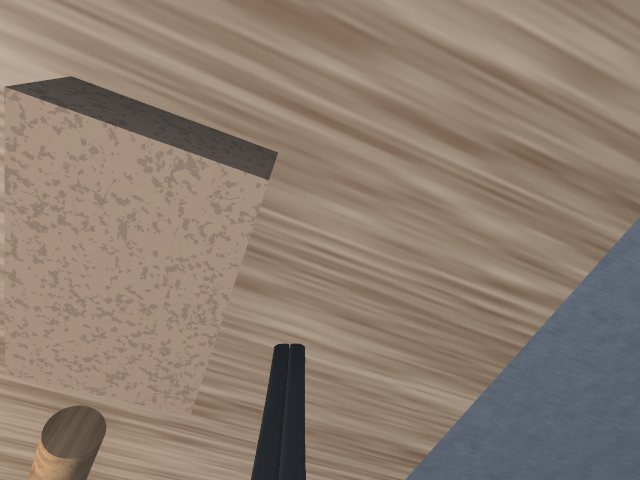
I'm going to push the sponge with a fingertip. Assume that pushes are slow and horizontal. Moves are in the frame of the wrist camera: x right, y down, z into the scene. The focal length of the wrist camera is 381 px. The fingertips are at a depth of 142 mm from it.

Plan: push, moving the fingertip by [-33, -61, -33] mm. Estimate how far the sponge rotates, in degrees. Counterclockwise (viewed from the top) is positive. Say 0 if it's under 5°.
27
